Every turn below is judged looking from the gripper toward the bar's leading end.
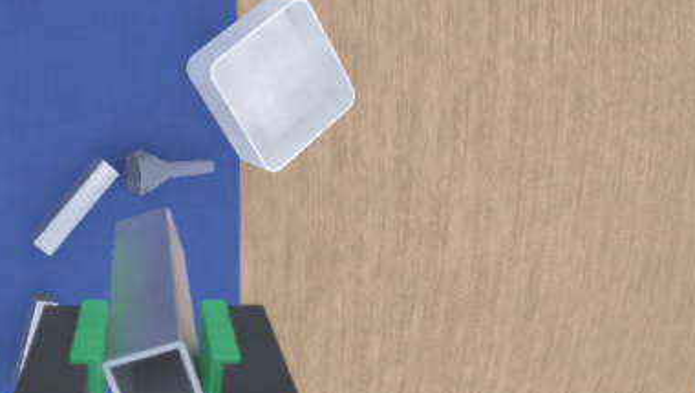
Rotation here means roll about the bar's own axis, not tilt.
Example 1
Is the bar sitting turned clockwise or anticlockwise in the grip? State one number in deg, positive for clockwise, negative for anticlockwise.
-18
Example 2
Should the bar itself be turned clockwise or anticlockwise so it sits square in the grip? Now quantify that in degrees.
18 deg clockwise
